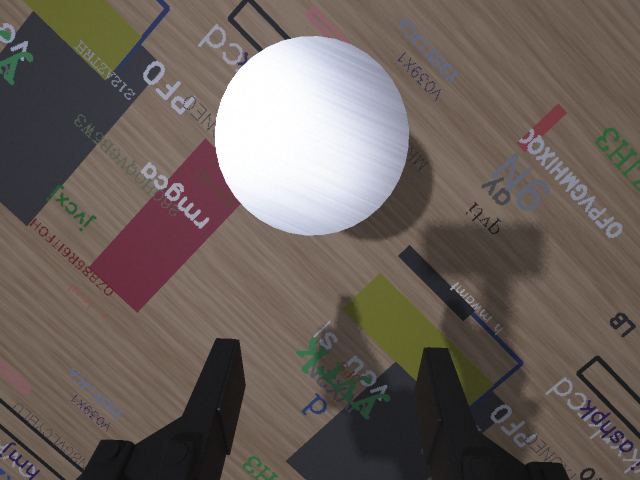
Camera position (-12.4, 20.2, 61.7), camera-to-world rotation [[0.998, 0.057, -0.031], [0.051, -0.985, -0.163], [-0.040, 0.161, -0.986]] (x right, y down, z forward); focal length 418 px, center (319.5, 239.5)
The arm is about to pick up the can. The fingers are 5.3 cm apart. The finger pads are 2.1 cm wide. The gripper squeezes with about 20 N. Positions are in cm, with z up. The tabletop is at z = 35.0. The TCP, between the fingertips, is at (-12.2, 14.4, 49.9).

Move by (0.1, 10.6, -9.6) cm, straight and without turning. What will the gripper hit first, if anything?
The can
